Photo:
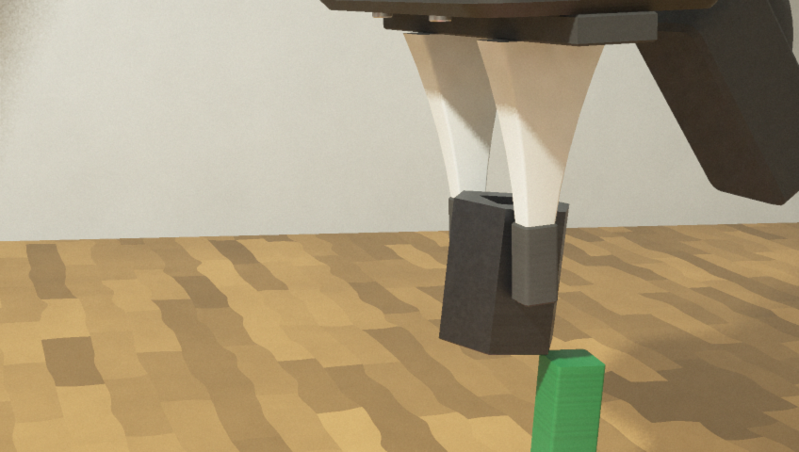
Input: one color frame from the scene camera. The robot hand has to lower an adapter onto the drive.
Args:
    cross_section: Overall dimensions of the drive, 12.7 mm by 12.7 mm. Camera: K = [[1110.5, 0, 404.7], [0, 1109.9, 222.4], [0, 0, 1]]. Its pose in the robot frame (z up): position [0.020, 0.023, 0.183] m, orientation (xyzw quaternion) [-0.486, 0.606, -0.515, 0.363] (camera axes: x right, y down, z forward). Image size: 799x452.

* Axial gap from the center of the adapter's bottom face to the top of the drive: 0.2 cm
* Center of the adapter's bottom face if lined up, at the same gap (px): [572, 350]

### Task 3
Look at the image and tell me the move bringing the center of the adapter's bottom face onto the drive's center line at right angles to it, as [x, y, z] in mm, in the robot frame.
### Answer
[-9.7, -16.5, 0.0]
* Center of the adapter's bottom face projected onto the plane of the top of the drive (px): [495, 347]
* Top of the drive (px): [572, 357]
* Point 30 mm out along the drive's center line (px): [583, 239]

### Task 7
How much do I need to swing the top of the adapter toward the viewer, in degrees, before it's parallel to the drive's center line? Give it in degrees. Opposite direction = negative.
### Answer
3

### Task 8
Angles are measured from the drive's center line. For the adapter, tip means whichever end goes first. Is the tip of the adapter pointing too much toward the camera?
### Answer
Yes
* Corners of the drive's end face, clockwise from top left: [538, 350], [585, 348], [606, 365], [558, 367]

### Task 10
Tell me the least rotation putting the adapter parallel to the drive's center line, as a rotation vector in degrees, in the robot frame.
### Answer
[-3, -2, 0]

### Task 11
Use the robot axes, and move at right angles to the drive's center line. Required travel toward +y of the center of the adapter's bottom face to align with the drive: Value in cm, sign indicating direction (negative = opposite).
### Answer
-1.6

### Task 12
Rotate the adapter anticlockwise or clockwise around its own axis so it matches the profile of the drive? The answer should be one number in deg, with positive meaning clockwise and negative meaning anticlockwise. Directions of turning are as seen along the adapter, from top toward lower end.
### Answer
3

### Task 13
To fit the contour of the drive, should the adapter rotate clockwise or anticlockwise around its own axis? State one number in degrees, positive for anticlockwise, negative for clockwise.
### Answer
-3
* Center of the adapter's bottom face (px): [496, 339]
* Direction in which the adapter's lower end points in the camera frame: [-0.10, 0.98, 0.16]

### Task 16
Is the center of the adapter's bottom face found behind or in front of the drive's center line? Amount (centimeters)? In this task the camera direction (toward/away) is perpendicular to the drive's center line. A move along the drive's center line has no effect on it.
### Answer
Behind, 0.2 cm

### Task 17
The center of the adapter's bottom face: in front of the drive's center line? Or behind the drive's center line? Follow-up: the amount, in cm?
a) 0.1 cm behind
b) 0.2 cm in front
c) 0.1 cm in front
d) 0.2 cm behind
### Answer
d
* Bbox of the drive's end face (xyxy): [538, 348, 606, 367]

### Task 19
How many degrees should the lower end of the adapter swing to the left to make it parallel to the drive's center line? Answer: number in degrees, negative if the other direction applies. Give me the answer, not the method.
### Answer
-2

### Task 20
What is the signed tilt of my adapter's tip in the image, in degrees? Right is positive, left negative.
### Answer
-2°
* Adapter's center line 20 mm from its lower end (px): [505, 261]
